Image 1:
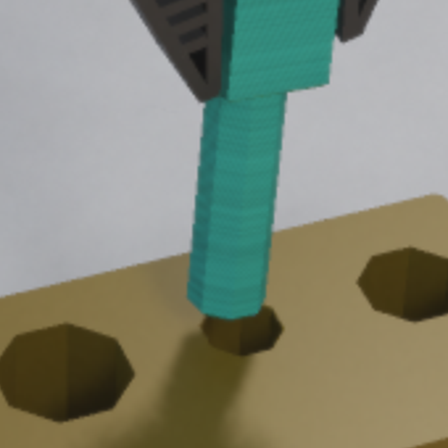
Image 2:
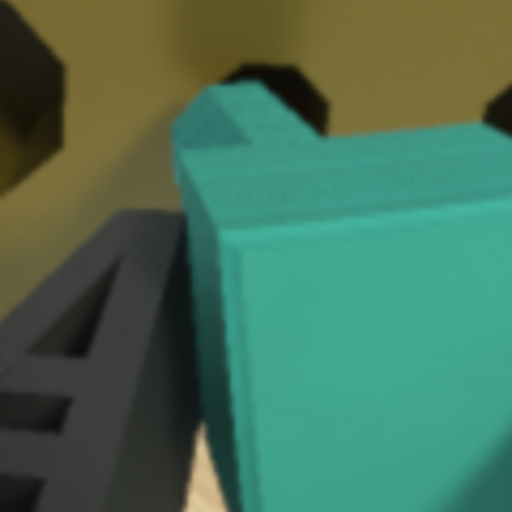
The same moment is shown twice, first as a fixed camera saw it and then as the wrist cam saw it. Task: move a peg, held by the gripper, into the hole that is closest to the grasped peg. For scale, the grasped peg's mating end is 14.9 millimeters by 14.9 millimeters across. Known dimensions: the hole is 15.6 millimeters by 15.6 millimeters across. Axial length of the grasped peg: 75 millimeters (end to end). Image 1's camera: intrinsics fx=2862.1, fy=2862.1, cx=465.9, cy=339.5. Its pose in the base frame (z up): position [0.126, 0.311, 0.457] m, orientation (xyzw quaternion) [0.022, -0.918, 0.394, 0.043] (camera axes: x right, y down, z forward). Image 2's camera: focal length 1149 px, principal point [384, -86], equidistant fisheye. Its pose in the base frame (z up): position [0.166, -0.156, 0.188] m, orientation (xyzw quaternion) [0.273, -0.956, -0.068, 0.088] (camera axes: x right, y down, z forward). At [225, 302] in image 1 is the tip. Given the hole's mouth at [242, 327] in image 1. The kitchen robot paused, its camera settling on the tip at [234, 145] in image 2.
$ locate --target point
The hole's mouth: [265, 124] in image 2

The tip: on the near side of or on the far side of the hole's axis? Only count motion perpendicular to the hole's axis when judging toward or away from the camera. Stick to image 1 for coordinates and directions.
Near side
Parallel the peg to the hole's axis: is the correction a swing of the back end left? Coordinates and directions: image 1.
Yes
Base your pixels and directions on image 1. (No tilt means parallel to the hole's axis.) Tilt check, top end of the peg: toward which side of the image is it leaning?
Right
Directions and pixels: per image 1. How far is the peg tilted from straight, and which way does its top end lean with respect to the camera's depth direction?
13 degrees, top end away from the camera
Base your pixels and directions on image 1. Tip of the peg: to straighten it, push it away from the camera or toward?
Away
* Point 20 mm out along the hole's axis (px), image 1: [246, 254]
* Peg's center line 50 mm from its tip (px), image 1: [247, 80]
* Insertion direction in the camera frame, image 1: [-0.10, 0.72, 0.69]
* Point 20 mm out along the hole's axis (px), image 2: [271, 189]
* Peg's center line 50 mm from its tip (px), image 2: [332, 273]
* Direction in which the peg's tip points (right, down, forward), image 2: [-0.27, 0.00, 0.96]
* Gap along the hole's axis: 8.0 mm
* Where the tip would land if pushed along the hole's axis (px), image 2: [233, 121]
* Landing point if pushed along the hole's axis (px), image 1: [224, 331]
